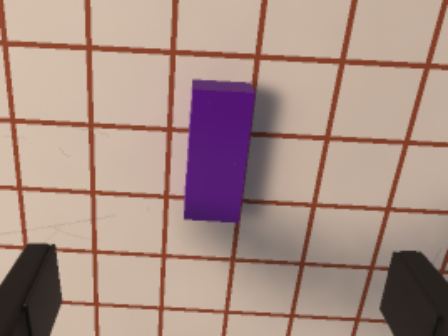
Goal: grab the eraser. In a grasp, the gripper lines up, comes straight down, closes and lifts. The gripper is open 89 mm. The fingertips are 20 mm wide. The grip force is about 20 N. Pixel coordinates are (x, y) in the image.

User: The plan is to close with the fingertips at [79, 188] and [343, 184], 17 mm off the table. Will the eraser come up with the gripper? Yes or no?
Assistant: No
